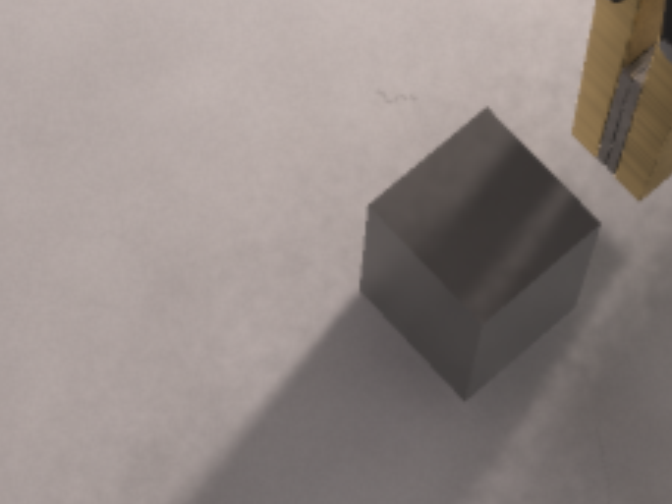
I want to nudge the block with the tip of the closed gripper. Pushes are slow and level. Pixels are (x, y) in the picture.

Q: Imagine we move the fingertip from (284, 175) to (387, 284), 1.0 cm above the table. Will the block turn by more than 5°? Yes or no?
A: Yes
